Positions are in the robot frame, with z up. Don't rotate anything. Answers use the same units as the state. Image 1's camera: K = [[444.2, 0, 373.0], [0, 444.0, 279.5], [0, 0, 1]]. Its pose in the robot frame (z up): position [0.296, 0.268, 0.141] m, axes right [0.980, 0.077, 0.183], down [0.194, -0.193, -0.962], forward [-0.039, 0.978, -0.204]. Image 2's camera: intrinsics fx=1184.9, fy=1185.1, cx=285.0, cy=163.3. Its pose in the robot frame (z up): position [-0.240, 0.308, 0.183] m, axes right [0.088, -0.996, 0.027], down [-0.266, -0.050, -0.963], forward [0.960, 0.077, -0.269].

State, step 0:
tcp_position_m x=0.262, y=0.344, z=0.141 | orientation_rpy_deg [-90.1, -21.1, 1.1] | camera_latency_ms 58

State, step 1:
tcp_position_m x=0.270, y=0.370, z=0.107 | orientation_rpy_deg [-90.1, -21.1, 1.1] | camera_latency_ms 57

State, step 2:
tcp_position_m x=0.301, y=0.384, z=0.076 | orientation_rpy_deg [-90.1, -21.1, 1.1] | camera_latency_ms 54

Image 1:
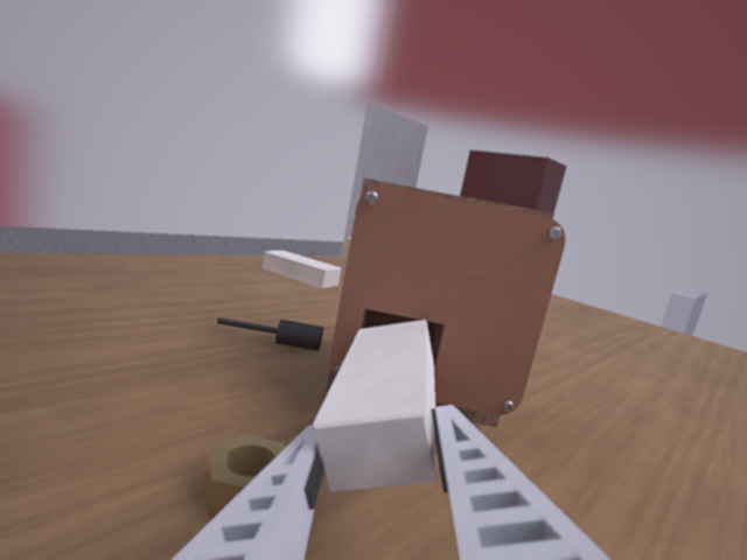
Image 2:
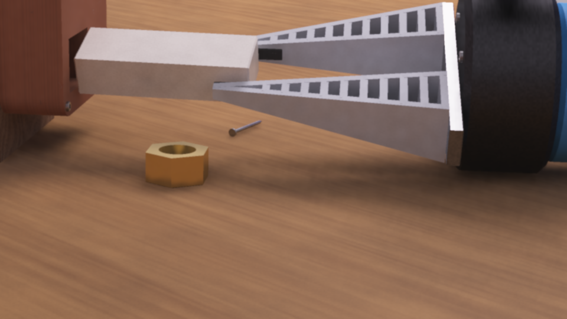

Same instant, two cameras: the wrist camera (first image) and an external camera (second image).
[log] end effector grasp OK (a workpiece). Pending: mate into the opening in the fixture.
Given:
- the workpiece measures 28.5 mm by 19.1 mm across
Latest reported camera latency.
54 ms

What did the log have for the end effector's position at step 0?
x=0.262, y=0.344, z=0.141

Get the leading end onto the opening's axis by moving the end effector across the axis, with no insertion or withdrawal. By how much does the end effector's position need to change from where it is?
x=0.001, y=0.000, z=0.000
